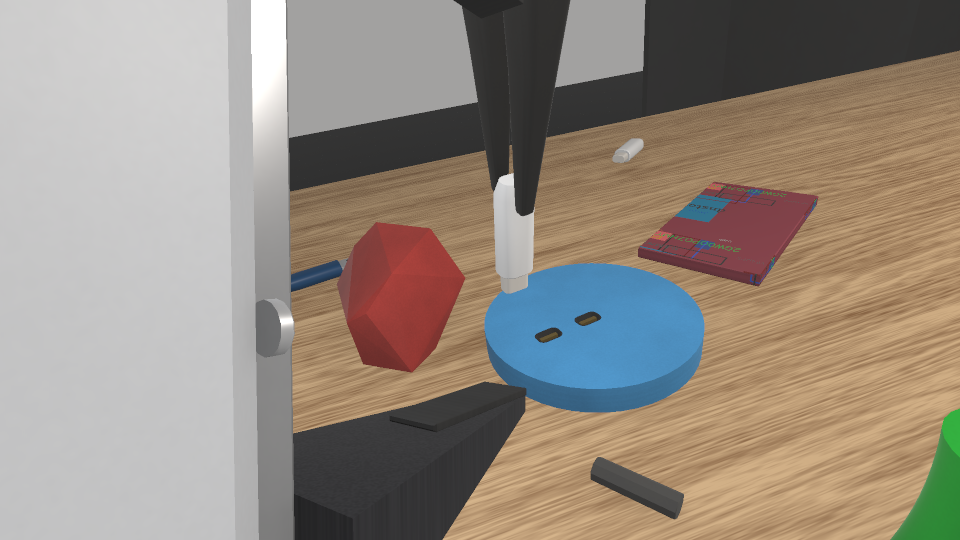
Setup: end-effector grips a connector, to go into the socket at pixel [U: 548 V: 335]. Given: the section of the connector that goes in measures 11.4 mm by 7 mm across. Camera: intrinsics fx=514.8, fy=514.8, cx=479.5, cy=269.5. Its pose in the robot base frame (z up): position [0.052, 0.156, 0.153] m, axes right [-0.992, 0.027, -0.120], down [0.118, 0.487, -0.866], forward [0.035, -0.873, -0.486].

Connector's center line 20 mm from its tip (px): (514, 248)
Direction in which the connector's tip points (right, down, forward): [0.04, 0.80, 0.60]
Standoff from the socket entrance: 34 mm
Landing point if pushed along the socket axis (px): (520, 349)
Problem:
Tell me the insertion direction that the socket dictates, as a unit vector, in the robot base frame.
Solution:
[0.00, 0.00, -1.00]
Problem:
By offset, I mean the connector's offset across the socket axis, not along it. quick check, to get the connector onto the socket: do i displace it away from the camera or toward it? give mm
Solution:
away from the camera, 9 mm
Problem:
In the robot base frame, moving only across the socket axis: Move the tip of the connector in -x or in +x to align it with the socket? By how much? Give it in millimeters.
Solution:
14 mm -x
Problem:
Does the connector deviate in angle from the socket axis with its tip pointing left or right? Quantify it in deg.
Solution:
5 degrees left
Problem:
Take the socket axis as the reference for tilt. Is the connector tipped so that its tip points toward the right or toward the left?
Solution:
Its tip points toward the left.
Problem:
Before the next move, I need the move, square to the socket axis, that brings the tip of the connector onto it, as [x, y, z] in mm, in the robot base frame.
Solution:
[-14.0, -8.4, 0.0]
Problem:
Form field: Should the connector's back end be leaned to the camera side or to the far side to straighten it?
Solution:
The back end should be leaned 7° to the far side.
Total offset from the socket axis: 16 mm
